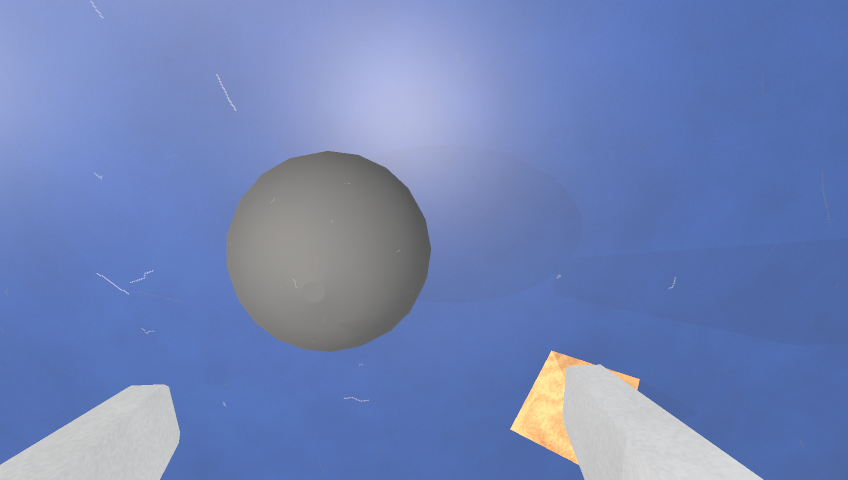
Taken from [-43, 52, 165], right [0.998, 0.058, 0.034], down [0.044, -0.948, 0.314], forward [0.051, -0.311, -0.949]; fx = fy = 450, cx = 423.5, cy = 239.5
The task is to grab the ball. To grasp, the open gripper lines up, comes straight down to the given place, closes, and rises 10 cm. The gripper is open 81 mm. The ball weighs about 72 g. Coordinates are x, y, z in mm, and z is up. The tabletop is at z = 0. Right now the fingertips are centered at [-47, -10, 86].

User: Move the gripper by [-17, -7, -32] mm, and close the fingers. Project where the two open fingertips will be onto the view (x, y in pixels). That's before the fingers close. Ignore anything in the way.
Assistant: [170, 350] and [462, 338]

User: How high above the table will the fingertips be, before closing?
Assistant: 54 mm

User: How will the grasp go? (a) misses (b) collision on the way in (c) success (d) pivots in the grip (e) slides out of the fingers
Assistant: e

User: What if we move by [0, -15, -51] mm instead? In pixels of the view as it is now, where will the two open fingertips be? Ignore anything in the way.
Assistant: [257, 341] and [505, 330]

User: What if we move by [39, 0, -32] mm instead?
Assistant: [376, 336] and [664, 324]

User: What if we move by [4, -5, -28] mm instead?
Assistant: [244, 356] and [543, 343]

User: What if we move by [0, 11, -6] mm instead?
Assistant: [183, 347] and [562, 330]

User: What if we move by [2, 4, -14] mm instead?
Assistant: [211, 355] and [556, 340]
